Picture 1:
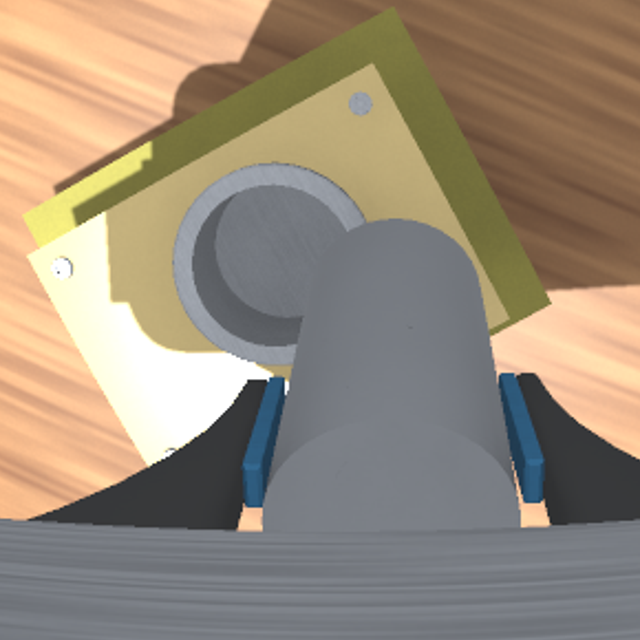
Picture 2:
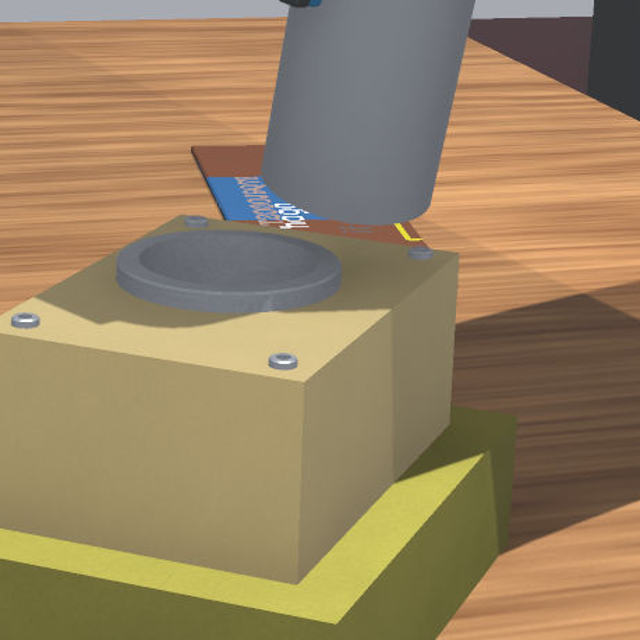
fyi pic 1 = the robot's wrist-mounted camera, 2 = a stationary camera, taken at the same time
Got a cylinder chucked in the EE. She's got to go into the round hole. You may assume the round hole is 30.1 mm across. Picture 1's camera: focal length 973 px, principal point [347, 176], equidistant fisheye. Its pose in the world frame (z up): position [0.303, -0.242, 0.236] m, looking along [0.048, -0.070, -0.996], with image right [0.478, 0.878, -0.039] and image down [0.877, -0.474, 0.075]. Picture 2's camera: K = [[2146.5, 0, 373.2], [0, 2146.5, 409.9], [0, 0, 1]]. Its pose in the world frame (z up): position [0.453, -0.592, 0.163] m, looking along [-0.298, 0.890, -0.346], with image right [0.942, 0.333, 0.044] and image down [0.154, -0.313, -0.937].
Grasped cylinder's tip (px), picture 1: [395, 299]
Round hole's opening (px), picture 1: [272, 266]
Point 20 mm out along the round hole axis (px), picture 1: [258, 287]
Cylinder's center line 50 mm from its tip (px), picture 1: [392, 465]
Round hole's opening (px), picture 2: [229, 259]
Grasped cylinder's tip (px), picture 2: [346, 184]
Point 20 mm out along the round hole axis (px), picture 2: [231, 141]
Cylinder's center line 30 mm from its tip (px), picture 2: [378, 20]
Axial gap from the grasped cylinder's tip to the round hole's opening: 10.5 mm
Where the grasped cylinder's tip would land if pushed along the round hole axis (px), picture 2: [343, 244]
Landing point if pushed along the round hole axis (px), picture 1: [394, 287]
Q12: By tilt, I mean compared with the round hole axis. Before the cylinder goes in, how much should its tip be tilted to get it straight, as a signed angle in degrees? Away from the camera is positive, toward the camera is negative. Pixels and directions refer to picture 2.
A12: -10.5°
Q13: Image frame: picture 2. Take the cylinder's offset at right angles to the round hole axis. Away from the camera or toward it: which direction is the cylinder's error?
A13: Away from the camera.
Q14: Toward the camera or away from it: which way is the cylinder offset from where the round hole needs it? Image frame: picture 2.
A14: Away
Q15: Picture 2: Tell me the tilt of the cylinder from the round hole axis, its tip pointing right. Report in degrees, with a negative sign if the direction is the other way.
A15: -7.8
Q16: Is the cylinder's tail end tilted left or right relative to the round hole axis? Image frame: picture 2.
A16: Right
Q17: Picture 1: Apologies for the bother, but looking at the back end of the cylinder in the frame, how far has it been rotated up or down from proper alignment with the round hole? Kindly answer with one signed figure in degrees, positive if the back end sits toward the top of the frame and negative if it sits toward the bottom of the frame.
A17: -13.1°
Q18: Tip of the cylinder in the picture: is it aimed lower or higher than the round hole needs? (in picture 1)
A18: higher
